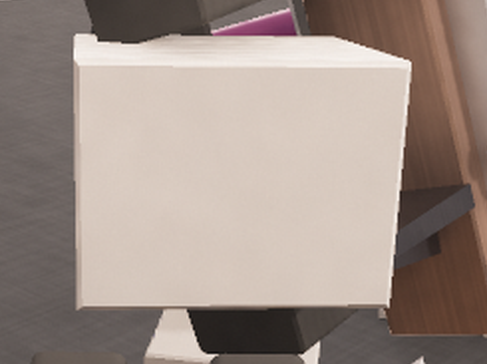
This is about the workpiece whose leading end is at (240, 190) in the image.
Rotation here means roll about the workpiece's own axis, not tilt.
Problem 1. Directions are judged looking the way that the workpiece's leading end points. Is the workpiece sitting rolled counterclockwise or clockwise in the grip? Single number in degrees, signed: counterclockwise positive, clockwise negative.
19
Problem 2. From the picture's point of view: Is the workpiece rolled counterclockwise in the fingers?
No
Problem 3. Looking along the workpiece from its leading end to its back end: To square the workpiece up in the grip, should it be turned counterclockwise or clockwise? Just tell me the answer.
Counterclockwise
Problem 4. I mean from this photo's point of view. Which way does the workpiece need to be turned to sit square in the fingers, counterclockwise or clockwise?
Counterclockwise
